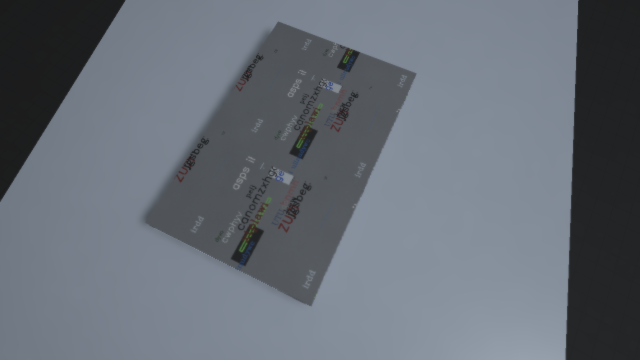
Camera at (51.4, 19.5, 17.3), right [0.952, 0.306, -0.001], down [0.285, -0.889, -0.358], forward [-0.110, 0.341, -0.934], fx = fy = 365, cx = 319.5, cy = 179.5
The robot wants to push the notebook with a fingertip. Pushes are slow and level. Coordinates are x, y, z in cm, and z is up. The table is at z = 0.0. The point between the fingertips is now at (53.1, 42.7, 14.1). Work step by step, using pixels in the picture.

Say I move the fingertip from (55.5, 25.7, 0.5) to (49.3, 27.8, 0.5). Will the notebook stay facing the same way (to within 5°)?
Center of mass: (292, 147)
Path: (442, 215) to (331, 141)
Looking along the push, its line passes 1.4 cm right of the center of mass.
Pushing on the right turns it counterclockwise.
Answer: No
